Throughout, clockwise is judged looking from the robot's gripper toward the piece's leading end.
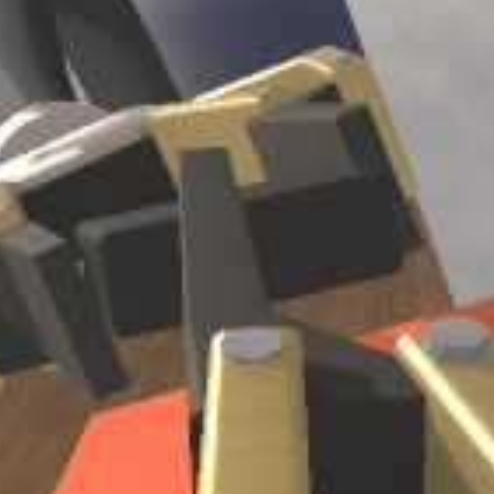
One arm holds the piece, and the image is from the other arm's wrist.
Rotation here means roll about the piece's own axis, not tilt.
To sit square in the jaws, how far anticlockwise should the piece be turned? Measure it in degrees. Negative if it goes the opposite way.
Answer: -12
